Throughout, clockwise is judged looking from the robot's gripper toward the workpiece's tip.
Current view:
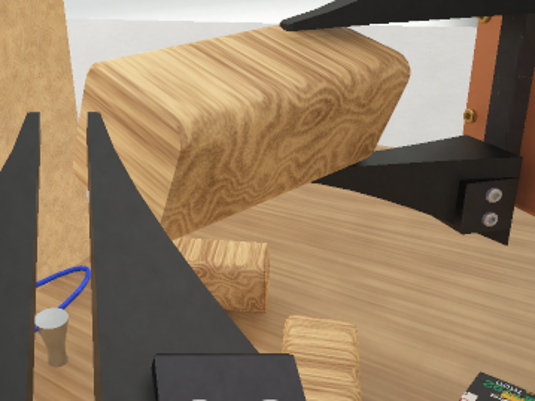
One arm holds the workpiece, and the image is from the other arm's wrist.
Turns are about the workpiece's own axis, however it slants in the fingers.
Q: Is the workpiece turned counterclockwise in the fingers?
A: Yes
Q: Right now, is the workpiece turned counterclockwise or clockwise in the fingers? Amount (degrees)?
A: Counterclockwise, 20°
